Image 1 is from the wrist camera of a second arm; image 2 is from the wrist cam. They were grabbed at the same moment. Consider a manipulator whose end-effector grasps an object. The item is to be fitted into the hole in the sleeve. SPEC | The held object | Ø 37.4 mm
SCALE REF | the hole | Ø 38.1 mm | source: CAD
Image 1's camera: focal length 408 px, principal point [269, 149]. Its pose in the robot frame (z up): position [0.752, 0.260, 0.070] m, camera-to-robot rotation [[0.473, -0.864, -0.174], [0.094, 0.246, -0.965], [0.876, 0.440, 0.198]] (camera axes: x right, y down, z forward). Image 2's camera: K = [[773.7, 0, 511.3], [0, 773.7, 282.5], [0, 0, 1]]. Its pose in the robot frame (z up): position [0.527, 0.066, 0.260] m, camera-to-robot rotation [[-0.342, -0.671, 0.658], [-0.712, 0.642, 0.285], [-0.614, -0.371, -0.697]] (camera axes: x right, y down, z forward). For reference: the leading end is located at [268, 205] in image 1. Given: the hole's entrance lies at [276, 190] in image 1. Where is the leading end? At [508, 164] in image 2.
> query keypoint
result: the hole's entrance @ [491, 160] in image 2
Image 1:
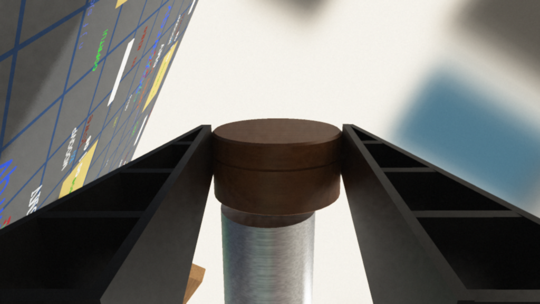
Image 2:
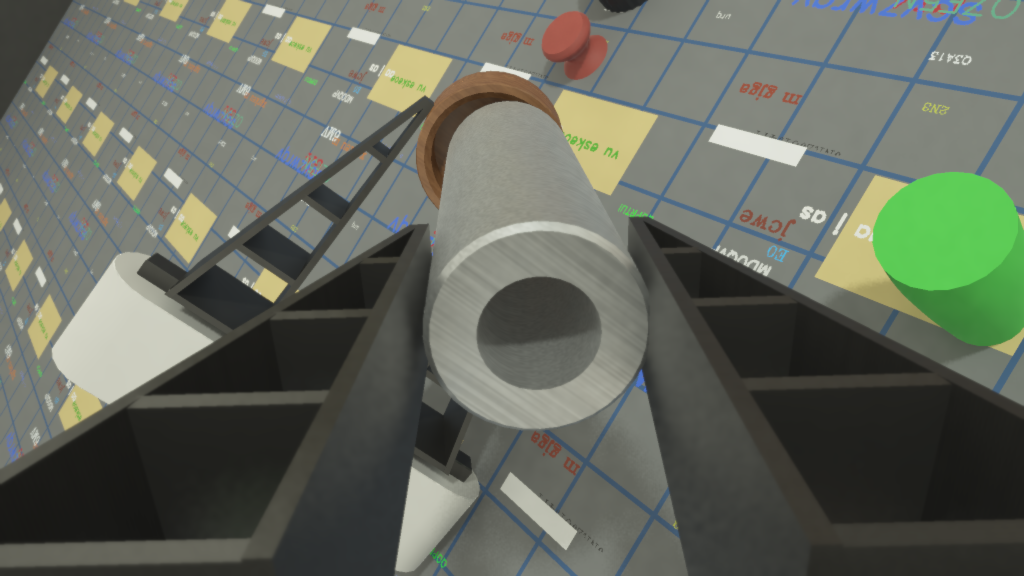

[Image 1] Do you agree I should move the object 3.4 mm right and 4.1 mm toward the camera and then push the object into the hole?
Not yet. Tilt the object's back end 3 deg toward the camera, pivoting on its leading end. Then make that move, and guide it straight in.
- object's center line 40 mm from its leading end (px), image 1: [268, 291]
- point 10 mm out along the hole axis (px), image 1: [277, 215]
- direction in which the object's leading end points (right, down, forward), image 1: [0.00, -0.95, -0.30]
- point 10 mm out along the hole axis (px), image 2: [491, 169]
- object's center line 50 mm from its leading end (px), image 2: [517, 212]
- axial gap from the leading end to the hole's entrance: 7.4 mm
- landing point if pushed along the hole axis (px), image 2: [508, 157]
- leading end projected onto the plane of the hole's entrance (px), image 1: [268, 187]
